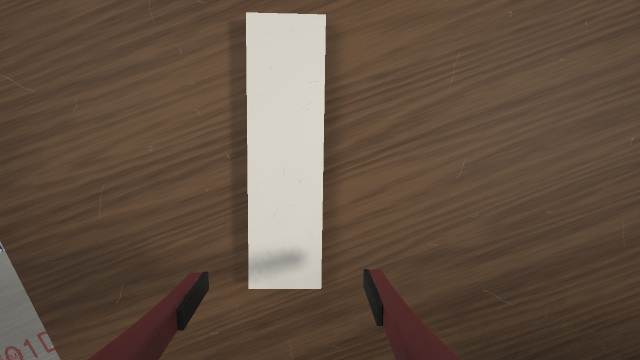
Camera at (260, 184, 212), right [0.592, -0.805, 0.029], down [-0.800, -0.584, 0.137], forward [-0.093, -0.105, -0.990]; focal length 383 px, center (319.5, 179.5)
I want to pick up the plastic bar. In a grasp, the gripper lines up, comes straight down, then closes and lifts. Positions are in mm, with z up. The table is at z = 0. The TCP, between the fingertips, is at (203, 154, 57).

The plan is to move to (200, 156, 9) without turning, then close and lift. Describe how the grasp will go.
It's held firmly, and lifts cleanly.

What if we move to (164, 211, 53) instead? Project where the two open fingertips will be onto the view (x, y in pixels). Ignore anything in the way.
(47, 272) and (201, 269)

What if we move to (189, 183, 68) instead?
(119, 276) and (286, 273)
